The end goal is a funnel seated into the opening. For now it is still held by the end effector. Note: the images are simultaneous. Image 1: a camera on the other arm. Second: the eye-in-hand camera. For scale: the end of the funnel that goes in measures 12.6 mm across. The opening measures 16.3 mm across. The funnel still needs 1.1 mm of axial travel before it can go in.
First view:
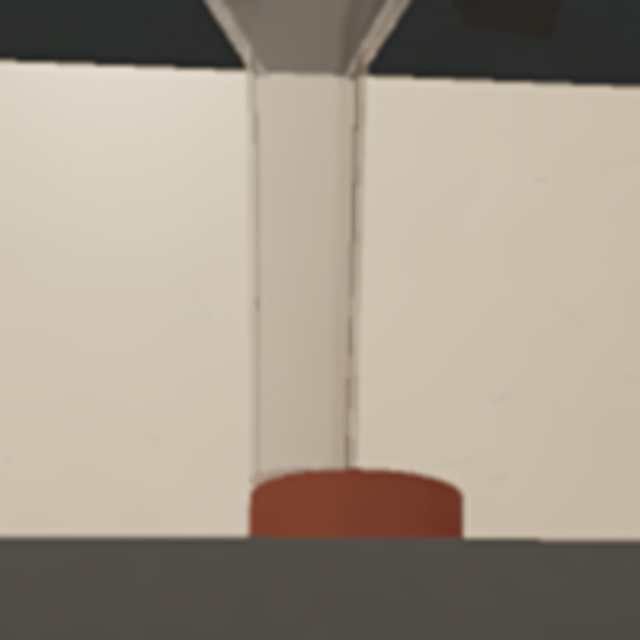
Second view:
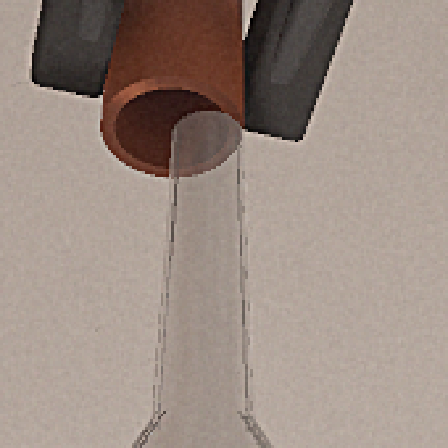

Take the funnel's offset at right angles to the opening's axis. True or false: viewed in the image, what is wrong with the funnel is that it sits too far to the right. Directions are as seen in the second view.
True

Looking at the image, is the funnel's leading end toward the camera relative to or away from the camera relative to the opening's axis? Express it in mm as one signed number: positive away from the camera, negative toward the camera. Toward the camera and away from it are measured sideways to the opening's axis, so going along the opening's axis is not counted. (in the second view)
-0.1
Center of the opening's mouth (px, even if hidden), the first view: (355, 498)
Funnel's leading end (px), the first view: (302, 482)
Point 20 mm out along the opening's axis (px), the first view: (356, 304)
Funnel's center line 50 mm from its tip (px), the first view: (307, 26)
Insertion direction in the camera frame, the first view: [-0.02, 0.96, -0.28]
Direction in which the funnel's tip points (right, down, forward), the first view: [-0.01, 0.96, -0.27]
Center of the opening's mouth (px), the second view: (171, 130)
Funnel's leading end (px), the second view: (207, 136)
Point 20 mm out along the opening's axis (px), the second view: (166, 242)
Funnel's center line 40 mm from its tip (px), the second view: (203, 380)
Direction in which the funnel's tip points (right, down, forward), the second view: [0.05, -0.86, 0.50]
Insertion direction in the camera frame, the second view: [0.05, -0.86, 0.50]
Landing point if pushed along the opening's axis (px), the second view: (208, 130)
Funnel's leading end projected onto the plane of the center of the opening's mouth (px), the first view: (302, 494)
